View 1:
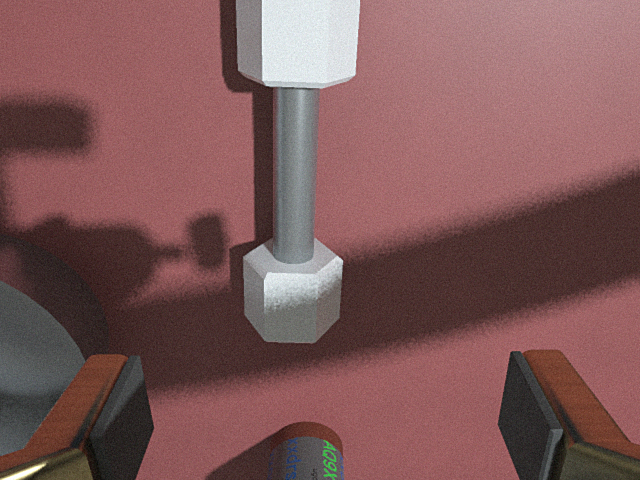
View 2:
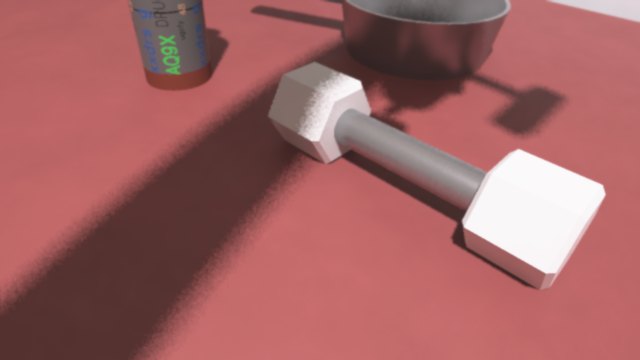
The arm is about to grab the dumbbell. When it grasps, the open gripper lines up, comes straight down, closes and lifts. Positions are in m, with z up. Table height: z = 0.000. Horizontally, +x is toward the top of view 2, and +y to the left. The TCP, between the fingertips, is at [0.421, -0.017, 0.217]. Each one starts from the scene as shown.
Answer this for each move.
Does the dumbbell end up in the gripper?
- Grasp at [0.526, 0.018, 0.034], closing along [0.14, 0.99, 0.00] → No.
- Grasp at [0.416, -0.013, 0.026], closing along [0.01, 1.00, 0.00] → No.
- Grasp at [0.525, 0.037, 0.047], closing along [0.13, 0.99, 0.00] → No.
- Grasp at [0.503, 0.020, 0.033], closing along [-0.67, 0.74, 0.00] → No.
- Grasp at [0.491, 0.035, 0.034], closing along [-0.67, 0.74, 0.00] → No.
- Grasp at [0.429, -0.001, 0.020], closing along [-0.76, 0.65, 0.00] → Yes.
